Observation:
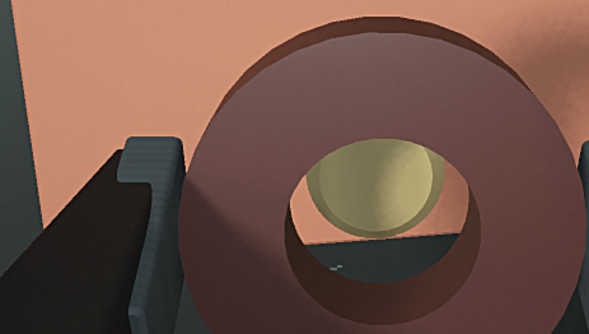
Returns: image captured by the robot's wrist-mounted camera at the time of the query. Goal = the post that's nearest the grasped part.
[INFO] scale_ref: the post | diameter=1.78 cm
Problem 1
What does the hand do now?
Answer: It's lined up and straight, so push it straight on.
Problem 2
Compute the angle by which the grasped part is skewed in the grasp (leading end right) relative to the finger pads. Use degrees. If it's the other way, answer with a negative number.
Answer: 0
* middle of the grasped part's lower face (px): [379, 198]
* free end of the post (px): [375, 177]
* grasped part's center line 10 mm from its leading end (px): [382, 232]
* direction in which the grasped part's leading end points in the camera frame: [-0.01, -0.18, 0.98]
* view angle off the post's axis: 19°
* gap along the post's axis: 10 mm
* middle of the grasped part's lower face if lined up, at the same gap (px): [378, 205]
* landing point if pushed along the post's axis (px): [376, 171]
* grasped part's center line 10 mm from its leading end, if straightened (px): [382, 232]
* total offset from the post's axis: 1 mm
